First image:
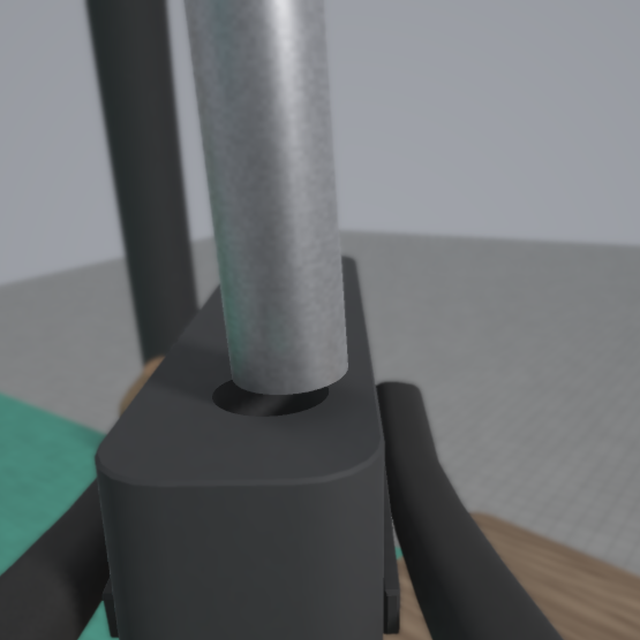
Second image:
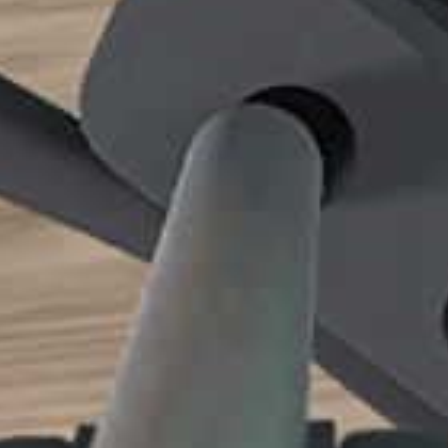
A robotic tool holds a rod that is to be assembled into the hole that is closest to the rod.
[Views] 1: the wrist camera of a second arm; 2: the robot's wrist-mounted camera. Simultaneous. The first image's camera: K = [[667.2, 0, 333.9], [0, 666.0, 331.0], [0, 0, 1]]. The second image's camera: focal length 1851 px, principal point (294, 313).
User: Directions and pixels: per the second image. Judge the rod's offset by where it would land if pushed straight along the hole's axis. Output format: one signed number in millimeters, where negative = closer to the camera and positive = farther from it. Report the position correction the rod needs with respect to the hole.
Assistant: -0.8

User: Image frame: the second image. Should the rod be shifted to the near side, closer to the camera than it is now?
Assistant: Yes

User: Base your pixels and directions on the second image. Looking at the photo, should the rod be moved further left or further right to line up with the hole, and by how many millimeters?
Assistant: Further right, 2.3 mm

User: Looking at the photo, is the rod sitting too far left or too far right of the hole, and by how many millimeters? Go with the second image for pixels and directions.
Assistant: Too far left, 2.3 mm

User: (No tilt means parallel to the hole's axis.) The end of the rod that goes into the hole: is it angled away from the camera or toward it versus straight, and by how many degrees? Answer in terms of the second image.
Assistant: Away from the camera, 3.8°

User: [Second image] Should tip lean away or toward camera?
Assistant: toward

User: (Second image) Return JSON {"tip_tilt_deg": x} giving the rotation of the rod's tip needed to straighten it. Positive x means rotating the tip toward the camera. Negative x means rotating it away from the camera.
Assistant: {"tip_tilt_deg": 3.8}
